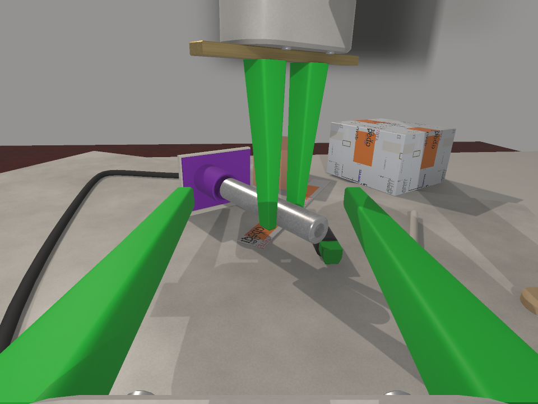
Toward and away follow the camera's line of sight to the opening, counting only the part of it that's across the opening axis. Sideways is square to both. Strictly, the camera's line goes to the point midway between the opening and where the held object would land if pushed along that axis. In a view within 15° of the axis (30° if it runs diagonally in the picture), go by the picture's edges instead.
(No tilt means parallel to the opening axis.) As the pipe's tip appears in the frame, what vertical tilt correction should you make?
Tip tilted up
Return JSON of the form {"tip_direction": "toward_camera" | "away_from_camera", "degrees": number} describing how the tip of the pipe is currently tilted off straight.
{"tip_direction": "toward_camera", "degrees": 2}
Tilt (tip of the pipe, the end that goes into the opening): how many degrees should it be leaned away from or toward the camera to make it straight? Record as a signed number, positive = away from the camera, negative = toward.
2°
